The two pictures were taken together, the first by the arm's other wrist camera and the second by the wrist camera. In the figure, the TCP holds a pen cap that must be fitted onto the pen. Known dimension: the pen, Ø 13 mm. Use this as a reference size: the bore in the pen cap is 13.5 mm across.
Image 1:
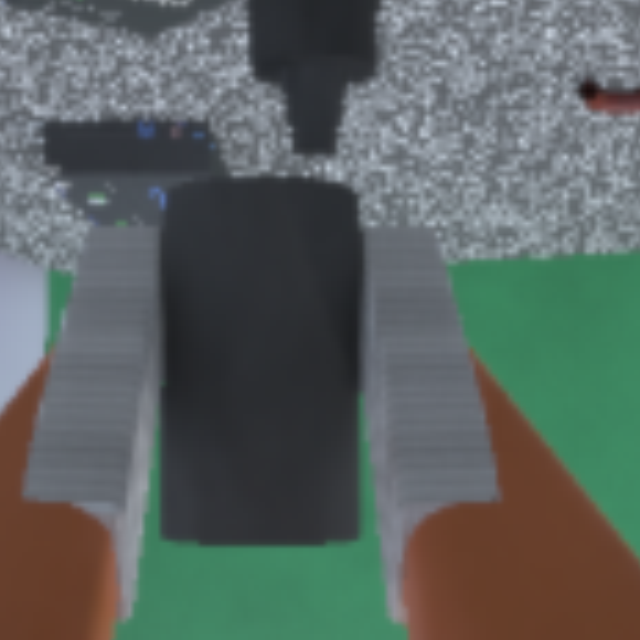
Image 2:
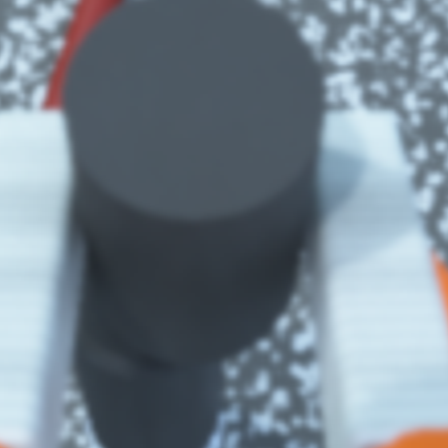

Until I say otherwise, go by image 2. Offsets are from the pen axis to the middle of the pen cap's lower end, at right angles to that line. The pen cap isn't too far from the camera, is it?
No, it isn't.
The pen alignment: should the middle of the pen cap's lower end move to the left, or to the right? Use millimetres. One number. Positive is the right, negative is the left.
-4.4
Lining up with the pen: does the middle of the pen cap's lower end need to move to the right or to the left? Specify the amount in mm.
4.4 mm left
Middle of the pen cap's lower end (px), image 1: [261, 193]
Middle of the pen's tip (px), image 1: [314, 153]
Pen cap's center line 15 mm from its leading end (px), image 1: [261, 371]
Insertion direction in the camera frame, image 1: [0.01, -0.95, 0.30]
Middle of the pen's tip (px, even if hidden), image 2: [137, 218]
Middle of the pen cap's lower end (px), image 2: [193, 267]
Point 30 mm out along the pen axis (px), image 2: [121, 39]
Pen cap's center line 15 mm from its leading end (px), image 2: [194, 190]
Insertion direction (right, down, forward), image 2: [0.02, 0.58, 0.81]
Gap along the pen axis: 4.8 mm
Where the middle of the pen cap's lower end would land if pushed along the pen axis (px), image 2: [193, 289]
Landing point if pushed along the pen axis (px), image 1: [261, 137]
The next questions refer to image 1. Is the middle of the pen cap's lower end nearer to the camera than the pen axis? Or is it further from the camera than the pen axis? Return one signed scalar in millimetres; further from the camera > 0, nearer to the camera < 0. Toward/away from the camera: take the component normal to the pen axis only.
-6.4
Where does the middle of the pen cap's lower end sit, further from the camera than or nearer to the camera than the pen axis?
Nearer
